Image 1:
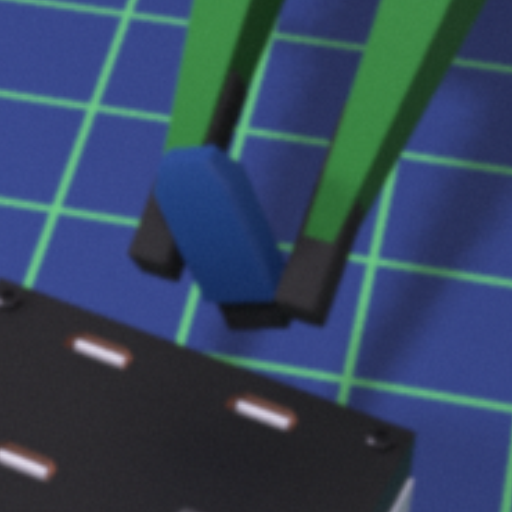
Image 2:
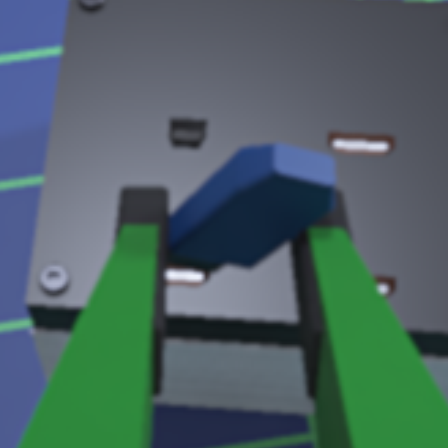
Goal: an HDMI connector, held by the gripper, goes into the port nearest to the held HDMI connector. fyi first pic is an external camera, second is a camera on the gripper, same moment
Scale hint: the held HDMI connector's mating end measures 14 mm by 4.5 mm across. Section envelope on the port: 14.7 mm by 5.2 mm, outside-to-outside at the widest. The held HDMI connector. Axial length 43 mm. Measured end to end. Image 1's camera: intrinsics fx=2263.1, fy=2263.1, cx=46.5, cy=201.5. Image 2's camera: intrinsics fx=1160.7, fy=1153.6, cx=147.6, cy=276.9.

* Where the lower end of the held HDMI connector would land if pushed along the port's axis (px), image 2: (190, 299)
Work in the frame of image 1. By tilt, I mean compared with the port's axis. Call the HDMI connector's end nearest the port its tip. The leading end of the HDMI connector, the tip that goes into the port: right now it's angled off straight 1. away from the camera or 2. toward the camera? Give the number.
2
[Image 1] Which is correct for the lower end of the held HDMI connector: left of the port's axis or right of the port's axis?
Left
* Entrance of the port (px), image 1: (263, 410)
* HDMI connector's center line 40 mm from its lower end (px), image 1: (192, 166)
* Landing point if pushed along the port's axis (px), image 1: (258, 386)
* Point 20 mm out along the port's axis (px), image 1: (267, 344)
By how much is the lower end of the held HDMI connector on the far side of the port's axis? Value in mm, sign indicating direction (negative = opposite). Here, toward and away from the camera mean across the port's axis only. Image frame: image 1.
7
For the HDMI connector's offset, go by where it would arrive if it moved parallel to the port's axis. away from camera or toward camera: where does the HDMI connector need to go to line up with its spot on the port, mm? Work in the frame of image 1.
toward camera, 7 mm
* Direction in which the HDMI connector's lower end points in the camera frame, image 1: [0.39, 0.79, 0.47]
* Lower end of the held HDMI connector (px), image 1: (262, 323)
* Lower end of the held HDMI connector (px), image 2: (190, 259)
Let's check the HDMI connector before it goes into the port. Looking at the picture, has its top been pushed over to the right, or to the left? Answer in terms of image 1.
Left
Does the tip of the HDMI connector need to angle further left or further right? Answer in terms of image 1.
Further left
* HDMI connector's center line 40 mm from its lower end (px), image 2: (296, 171)
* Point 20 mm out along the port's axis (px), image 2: (174, 230)
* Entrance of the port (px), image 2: (175, 273)
